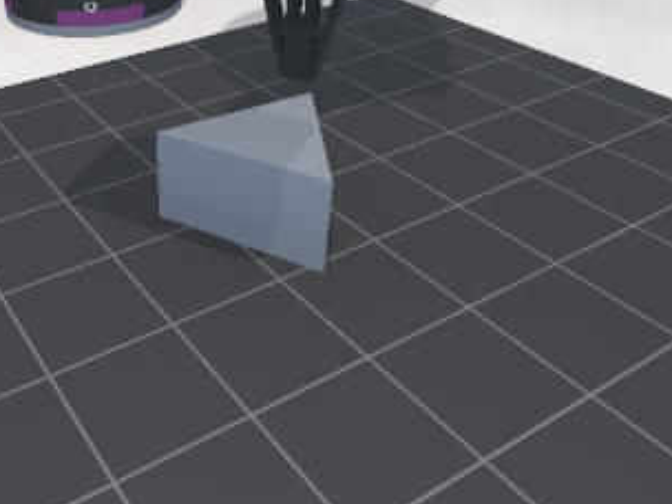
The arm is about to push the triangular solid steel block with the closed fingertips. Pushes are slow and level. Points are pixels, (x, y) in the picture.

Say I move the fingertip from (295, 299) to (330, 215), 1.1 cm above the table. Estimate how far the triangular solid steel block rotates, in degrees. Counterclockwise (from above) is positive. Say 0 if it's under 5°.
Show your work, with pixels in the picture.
In the picture, it goes mostly up.
The center of mass is at (263, 176). Projected to the push's height, it's at (263, 183).
The push's line passes right of the center of mass.
Pushing up, right of the center of mass, turns it counterclockwise.
Answer: 21
